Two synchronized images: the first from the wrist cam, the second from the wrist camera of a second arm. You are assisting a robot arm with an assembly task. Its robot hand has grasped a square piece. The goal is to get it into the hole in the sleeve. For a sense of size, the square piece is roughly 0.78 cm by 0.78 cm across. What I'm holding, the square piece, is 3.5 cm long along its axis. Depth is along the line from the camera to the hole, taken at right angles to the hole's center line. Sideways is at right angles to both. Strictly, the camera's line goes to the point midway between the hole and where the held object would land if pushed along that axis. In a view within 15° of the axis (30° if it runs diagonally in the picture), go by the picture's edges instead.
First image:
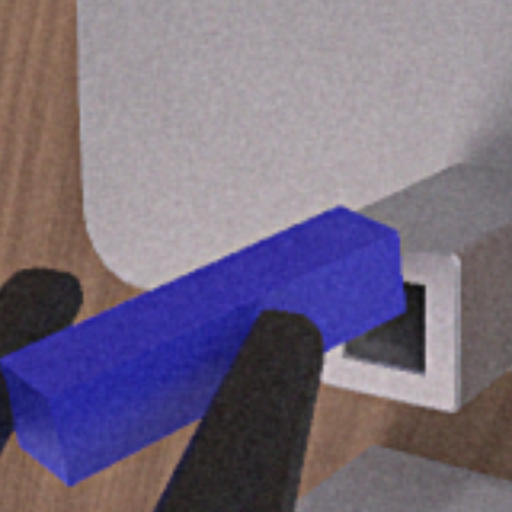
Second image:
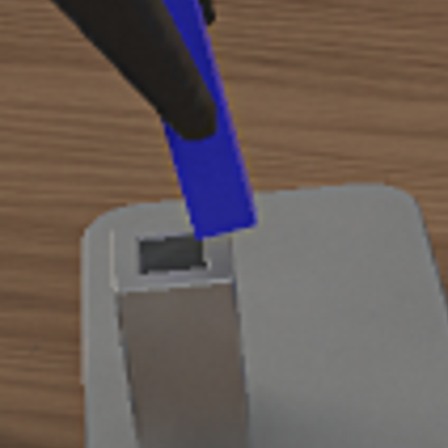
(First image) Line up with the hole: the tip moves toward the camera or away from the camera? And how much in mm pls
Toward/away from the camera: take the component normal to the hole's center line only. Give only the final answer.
Away, 5.1 mm
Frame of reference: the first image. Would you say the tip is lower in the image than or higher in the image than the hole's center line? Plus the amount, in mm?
Higher, 5.4 mm
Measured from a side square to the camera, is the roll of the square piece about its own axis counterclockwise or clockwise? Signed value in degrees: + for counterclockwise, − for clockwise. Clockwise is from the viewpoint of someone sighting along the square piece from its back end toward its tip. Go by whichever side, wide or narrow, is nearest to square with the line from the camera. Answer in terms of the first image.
-33.9
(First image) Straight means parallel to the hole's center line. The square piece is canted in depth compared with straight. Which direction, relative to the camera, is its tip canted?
Toward the camera
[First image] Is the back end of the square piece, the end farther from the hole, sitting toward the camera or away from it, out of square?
Away from it
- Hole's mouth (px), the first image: [383, 321]
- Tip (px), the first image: [372, 257]
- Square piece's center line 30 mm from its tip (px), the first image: [84, 397]
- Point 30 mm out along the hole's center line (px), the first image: [187, 443]
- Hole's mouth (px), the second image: [172, 252]
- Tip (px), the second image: [227, 226]
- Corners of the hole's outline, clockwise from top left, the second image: [138, 238], [202, 232], [206, 266], [140, 273]
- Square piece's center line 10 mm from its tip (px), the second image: [206, 150]
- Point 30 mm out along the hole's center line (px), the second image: [144, 37]
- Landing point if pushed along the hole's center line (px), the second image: [230, 251]
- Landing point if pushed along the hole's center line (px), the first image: [393, 246]
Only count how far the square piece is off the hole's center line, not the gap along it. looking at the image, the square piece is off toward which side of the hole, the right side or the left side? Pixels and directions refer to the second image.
the right side
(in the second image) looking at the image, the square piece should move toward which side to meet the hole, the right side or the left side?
the left side
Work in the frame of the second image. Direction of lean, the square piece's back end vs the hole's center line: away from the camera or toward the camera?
Away
